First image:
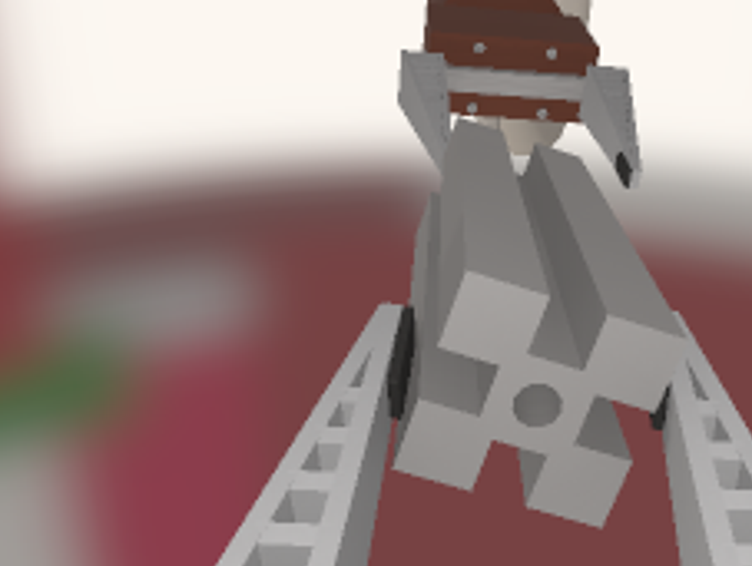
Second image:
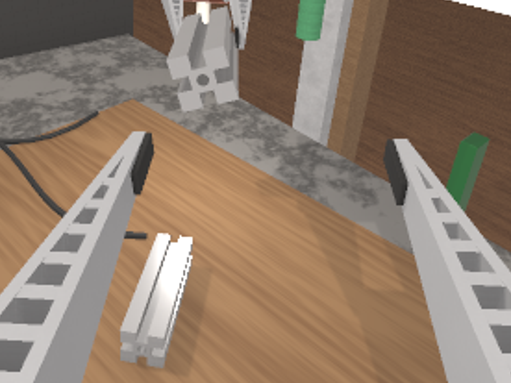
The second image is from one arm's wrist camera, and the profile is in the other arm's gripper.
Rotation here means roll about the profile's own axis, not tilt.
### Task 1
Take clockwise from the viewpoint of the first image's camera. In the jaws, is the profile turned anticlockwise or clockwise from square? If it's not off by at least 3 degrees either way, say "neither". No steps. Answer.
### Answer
Clockwise

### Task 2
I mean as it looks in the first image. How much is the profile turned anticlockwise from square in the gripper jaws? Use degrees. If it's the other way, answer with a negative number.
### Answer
-19

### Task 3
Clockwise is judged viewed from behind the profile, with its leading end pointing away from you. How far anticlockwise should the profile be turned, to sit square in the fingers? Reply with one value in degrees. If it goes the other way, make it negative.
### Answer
19

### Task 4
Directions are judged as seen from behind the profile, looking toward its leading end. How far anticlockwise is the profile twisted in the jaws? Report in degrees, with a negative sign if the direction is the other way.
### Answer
-19
